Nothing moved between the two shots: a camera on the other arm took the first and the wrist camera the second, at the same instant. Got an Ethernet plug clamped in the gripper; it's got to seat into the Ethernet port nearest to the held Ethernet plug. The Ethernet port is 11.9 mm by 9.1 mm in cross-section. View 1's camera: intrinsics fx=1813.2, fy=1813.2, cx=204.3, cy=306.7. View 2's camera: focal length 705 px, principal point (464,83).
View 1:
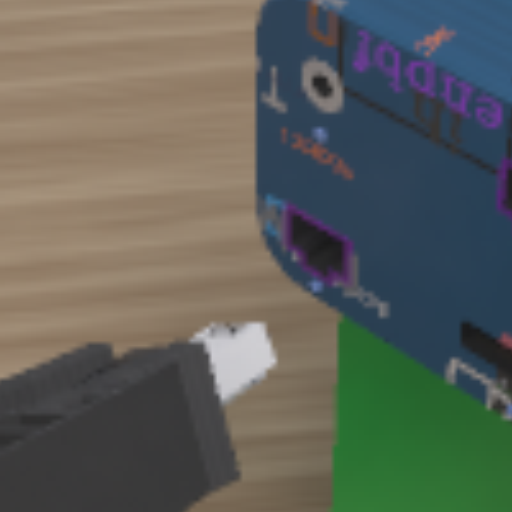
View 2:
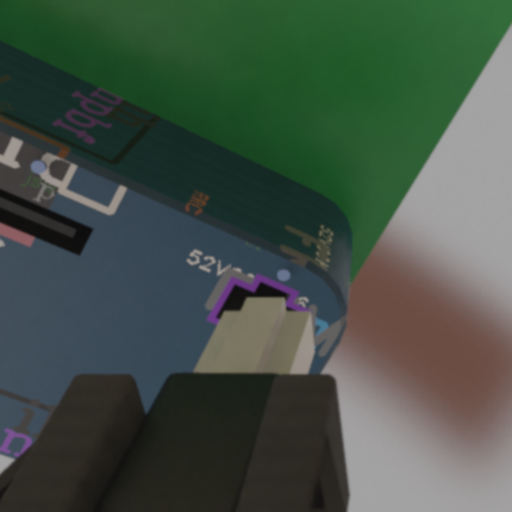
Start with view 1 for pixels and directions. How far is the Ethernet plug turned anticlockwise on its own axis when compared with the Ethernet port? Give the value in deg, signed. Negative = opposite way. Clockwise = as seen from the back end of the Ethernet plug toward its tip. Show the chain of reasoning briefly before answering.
Across its tip, its midline runs from (234,317) to (253,369)
Matched to the Ethernet port, that would run from (246,320) to (241,366)
So it's rolled about 32° anticlockwise
Answer: 32
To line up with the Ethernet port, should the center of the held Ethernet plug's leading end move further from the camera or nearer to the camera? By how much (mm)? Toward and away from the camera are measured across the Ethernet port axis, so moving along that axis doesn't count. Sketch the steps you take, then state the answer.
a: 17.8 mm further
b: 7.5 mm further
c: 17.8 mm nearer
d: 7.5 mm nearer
View 1: tip at (243,343), Ethernet port at (317,243)
View 2: tip at (270,330), Ethernet port at (259,315)
Let g be the gap along the axis, d the offset away from view 1's camera, and s the offset downward in view 1
s ≈ 6.3 mm
In view 1 it looks 17.6 mm out along the axis: 0.82 g + 0.57 d - 0.01 s = 17.6
In view 2 it looks 1.6 mm out along the axis: 0.58 g - 0.51 d - 0.64 s = 1.6
Solving: g = 16.3 mm, d = 7.5 mm
Answer: d
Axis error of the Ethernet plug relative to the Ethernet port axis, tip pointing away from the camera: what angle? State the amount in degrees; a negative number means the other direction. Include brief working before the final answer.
If it were straight, the Ethernet plug would be seen about 59° from end-on
It's seen about 51° from end-on
Its back end leans 59 - 51 = 8° nearer to the camera, so its tip points further from the camera
Answer: 8
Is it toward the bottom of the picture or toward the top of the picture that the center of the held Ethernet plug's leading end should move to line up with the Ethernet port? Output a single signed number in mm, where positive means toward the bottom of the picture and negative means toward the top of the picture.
-6.3
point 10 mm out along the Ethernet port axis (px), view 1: (271,274)
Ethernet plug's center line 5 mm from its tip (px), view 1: (222,357)
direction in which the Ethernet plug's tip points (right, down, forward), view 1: [0.66, -0.42, 0.63]
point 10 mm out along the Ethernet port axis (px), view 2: (248,355)
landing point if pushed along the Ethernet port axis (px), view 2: (286,266)
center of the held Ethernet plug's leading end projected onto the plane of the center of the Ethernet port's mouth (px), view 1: (317,293)
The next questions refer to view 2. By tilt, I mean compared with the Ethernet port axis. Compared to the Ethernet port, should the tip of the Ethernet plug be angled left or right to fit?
Left.
